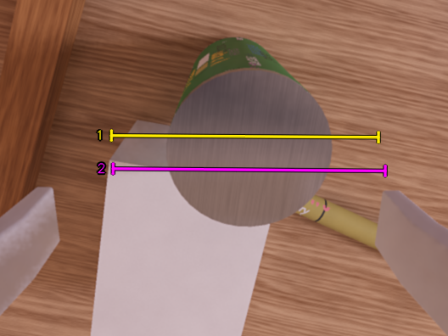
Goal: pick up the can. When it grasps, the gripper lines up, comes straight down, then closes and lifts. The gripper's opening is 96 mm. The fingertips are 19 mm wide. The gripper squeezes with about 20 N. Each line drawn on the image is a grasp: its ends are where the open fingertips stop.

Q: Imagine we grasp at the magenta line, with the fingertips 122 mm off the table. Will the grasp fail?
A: No
